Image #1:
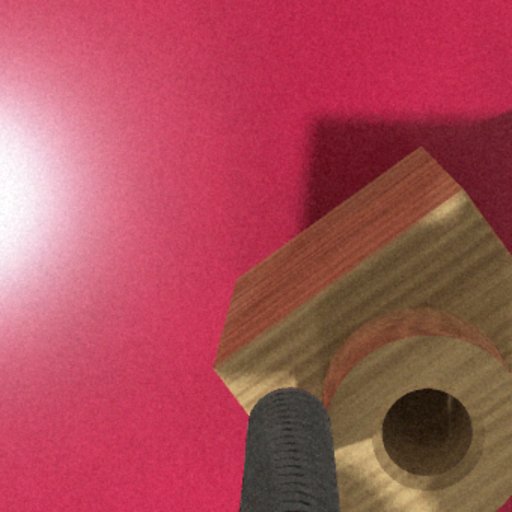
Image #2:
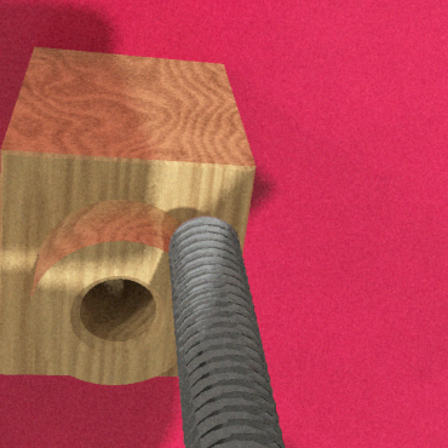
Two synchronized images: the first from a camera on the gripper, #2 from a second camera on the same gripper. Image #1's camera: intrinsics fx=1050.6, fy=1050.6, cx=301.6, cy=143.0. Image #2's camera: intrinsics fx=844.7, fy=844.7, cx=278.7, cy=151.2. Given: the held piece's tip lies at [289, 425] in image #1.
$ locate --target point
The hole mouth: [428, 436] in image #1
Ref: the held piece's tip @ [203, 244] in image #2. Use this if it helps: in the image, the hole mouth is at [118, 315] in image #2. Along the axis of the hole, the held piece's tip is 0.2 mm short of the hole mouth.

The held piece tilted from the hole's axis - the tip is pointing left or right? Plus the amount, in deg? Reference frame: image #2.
0 deg
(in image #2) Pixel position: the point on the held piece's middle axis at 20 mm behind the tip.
[217, 335]
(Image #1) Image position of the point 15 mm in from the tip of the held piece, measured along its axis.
[289, 478]
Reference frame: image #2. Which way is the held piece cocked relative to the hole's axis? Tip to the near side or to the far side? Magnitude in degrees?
1 deg to the near side
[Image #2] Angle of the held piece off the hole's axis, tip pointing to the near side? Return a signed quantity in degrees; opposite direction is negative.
+1
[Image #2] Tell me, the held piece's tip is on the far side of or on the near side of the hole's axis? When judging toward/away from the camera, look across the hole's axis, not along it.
Near side
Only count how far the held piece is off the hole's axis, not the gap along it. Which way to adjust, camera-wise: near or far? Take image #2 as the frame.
Far.
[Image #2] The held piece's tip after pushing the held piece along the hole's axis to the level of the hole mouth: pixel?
[203, 244]
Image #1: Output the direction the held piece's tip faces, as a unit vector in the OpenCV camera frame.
[-0.01, -0.10, 1.00]
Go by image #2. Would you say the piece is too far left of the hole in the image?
No
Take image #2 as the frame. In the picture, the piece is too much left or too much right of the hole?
Too much right
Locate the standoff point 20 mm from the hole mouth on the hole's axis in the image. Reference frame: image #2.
[116, 413]
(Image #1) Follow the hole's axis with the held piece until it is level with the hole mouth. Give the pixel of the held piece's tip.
[289, 425]
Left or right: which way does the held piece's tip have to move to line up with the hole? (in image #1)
Right
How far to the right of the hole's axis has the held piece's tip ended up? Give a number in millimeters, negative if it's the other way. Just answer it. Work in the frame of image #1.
-16.0
